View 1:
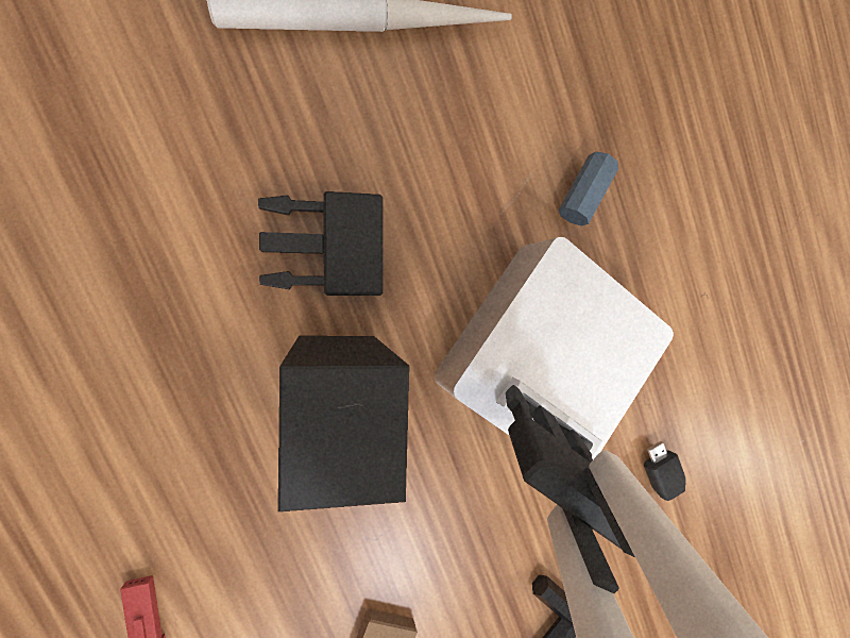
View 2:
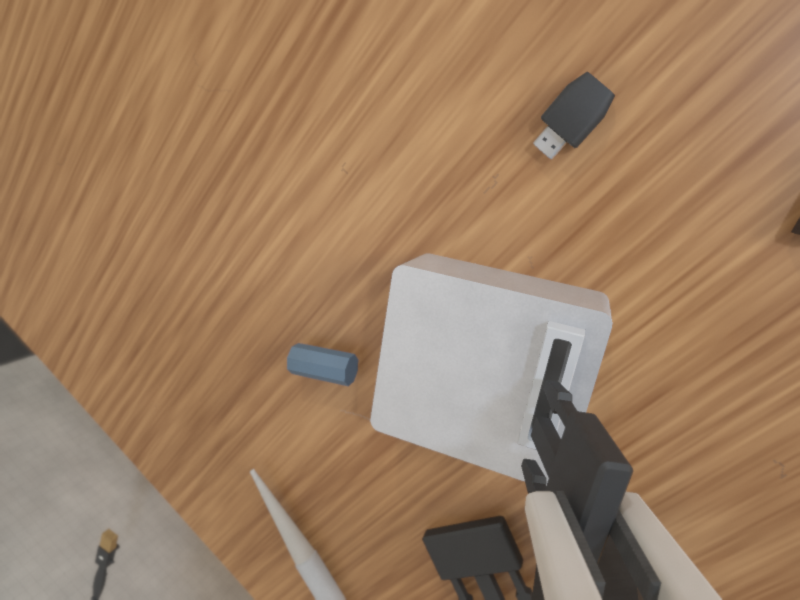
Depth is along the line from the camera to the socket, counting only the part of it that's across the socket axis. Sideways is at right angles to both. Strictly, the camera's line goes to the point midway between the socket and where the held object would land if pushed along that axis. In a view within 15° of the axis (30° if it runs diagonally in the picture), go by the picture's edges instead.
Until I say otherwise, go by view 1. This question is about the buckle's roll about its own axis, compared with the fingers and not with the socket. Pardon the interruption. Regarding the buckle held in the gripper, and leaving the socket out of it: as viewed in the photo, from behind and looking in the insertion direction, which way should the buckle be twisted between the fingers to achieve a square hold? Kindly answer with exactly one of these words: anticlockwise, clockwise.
anticlockwise

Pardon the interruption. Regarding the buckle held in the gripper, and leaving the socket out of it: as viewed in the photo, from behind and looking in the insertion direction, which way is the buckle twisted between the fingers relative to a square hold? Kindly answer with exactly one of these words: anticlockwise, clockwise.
clockwise

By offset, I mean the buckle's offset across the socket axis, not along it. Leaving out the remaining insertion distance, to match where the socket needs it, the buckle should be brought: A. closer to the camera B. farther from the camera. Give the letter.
B

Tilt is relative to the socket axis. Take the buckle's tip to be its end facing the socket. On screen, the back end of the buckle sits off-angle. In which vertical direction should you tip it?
Up

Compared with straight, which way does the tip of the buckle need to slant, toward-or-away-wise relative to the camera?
Toward the camera

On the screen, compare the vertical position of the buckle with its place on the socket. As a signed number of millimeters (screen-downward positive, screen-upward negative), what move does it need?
+1.1 mm

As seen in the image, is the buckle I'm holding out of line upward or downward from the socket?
upward

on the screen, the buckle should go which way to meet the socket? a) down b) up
a
